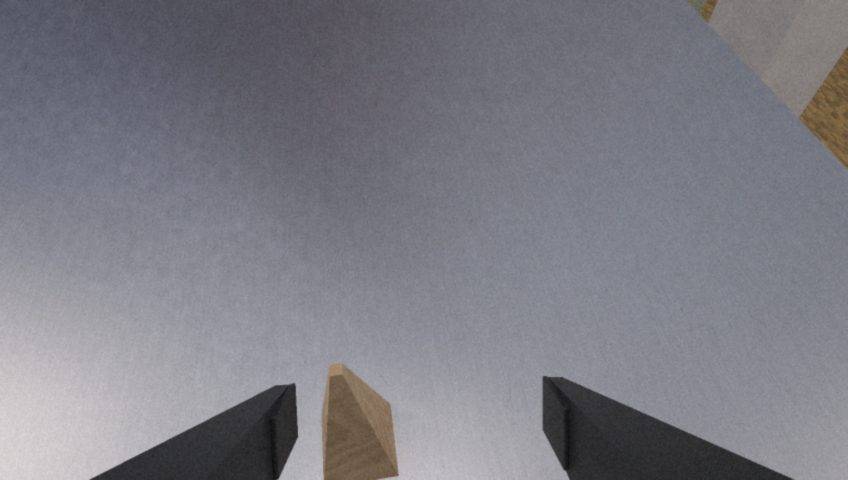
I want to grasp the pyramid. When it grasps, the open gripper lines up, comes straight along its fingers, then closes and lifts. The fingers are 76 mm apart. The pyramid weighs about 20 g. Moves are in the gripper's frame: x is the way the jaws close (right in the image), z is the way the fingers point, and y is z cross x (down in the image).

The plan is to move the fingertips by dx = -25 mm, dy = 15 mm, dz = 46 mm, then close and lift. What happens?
It's held firmly, and lifts cleanly.
